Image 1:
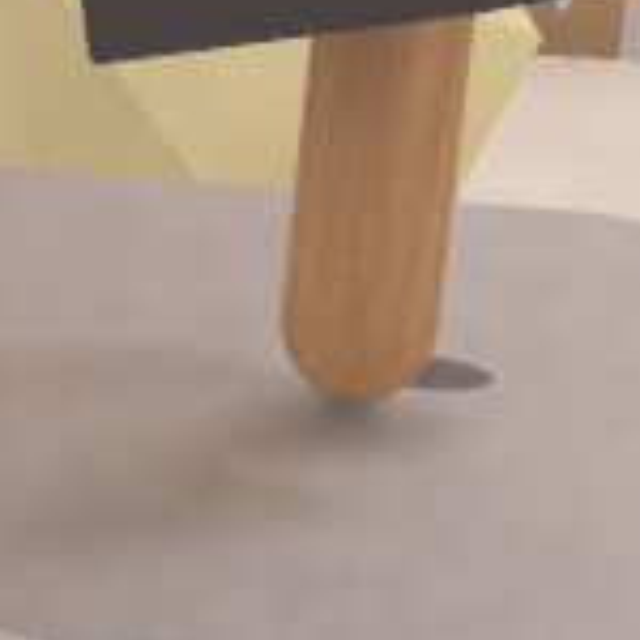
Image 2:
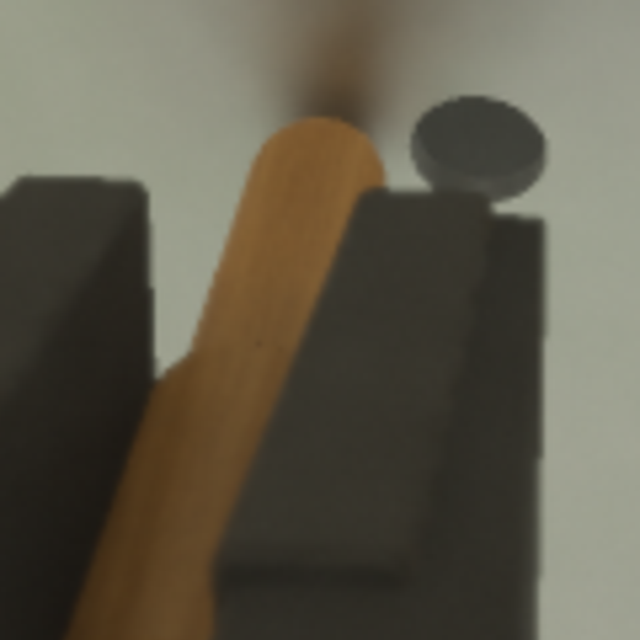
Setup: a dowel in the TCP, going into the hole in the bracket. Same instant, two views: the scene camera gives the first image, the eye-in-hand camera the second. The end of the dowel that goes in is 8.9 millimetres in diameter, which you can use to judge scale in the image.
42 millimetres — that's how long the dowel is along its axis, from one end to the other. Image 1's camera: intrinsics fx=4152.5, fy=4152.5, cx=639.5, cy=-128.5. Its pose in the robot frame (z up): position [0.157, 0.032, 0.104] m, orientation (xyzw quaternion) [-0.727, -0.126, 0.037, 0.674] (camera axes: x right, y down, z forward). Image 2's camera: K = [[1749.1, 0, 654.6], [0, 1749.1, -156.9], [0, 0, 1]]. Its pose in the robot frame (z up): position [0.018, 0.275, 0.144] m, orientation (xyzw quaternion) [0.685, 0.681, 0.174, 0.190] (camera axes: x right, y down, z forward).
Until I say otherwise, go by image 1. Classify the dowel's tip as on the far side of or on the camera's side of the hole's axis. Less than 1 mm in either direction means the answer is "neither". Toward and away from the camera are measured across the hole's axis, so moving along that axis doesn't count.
camera's side
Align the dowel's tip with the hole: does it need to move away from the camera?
yes
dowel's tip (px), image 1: (351, 397)
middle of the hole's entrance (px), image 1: (414, 370)
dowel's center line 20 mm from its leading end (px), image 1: (391, 43)
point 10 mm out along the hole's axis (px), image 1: (433, 201)
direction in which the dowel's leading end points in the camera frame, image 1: [-0.12, 0.99, 0.09]
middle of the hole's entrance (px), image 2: (478, 151)
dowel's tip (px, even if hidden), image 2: (329, 143)
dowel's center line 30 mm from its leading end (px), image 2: (223, 517)
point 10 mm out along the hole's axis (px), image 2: (461, 256)
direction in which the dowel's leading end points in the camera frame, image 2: [0.02, -0.50, 0.87]
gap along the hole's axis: 0.1 mm
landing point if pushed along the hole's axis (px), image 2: (329, 141)
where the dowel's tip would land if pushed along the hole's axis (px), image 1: (350, 400)
